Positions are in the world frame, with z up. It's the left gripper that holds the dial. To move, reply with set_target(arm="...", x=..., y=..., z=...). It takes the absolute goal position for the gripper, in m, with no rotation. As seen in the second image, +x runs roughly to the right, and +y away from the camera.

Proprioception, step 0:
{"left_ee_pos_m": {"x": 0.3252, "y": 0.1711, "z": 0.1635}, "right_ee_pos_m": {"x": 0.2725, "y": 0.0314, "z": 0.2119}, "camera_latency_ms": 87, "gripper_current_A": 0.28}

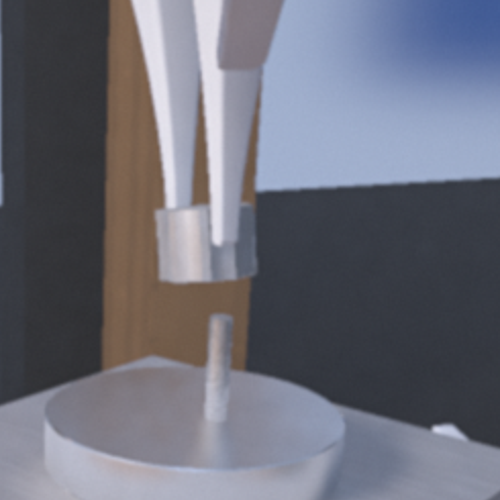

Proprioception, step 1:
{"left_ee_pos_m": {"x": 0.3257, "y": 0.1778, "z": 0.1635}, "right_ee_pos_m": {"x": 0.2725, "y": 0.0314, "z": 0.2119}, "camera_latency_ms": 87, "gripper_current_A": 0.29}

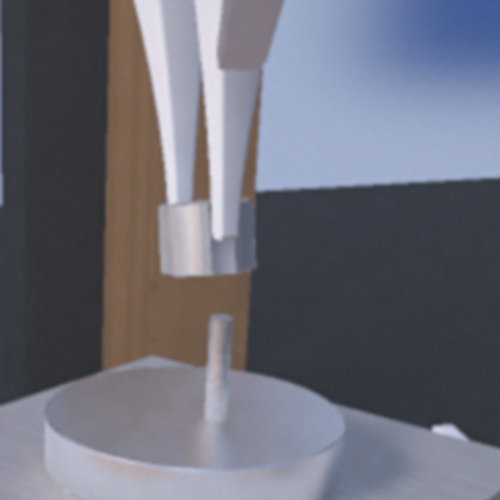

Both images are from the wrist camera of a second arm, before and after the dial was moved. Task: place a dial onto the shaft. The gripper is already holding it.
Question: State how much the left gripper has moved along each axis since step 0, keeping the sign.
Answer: {"x": 0.0005, "y": 0.0067, "z": 0.0000}
